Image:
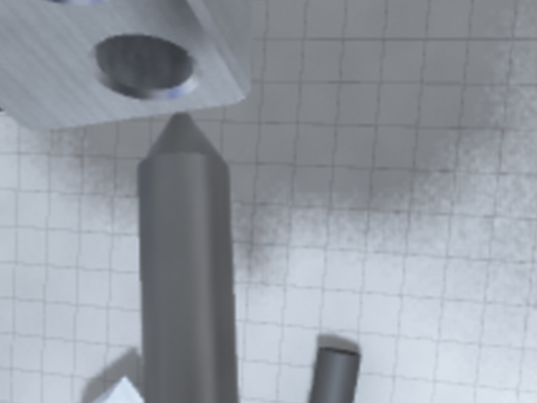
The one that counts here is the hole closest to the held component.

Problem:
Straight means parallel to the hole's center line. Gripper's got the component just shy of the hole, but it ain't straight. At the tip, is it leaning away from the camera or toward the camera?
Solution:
Toward

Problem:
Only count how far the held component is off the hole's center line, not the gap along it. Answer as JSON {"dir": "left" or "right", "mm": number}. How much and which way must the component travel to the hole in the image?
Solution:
{"dir": "left", "mm": 6}

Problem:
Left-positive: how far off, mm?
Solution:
-6 mm

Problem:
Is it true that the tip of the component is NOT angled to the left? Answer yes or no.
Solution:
no

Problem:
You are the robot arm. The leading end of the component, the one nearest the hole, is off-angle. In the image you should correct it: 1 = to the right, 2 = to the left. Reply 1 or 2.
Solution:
1

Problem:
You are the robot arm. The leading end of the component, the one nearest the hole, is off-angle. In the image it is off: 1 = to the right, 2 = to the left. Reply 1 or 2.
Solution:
2

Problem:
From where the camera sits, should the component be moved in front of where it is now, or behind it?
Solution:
in front

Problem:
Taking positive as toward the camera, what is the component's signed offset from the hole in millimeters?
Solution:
-1 mm
